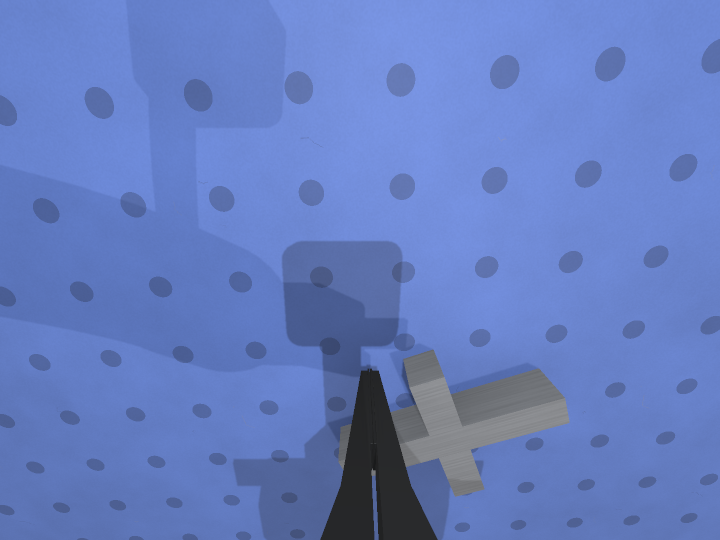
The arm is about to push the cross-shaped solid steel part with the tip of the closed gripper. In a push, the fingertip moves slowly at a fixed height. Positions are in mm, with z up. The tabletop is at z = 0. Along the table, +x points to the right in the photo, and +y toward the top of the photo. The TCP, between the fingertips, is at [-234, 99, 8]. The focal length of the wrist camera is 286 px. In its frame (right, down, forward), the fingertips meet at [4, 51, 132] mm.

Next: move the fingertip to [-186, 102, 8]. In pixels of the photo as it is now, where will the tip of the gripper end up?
[474, 374]

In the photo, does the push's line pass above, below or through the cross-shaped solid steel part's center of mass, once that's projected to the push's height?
Above it

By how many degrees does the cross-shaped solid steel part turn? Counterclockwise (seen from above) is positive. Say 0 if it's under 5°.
-39
